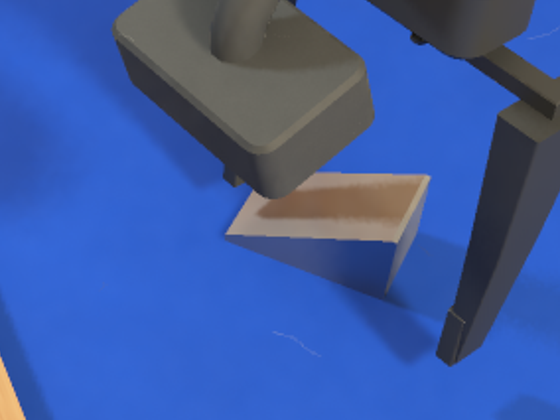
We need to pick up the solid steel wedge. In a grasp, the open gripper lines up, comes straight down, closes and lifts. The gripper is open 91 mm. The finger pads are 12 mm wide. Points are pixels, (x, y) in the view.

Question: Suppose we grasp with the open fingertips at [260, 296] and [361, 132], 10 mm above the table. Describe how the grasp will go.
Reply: It's held firmly, and lifts cleanly.
